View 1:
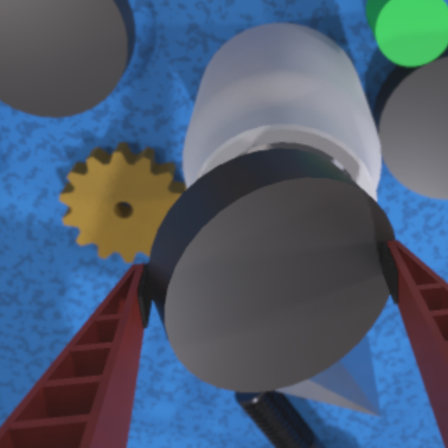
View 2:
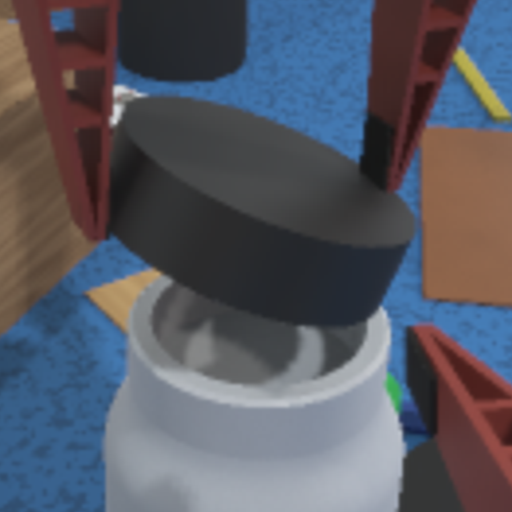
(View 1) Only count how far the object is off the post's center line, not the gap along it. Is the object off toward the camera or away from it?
away
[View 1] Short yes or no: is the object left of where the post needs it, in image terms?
Yes
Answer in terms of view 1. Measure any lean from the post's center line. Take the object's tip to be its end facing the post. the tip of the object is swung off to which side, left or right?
left
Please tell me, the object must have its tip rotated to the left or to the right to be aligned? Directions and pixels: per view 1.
To the right.
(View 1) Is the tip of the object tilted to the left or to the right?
The tip is tilted to the left.
